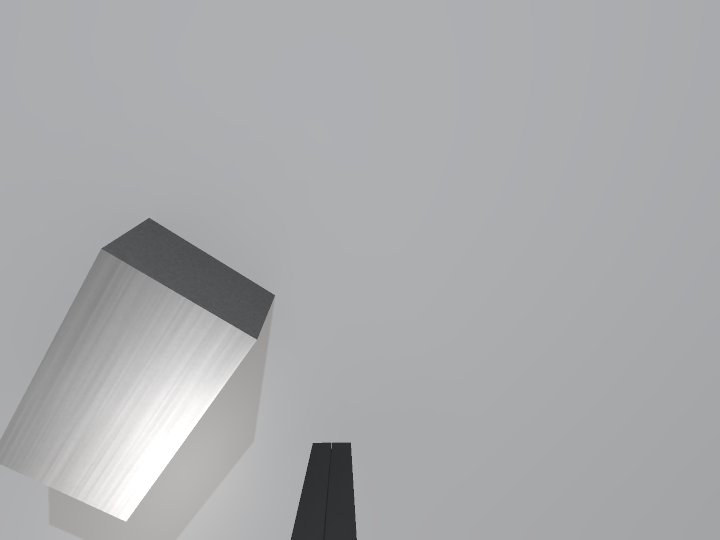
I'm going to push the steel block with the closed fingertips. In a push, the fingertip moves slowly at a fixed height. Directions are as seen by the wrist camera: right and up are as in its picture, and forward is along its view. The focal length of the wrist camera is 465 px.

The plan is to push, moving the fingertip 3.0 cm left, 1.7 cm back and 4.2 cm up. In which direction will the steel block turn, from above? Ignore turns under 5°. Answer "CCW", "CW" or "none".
CCW

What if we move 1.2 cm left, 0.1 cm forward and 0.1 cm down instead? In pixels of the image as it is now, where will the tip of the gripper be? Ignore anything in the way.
(290, 468)

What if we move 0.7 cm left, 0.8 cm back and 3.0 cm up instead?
(303, 361)

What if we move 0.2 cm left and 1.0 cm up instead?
(326, 430)
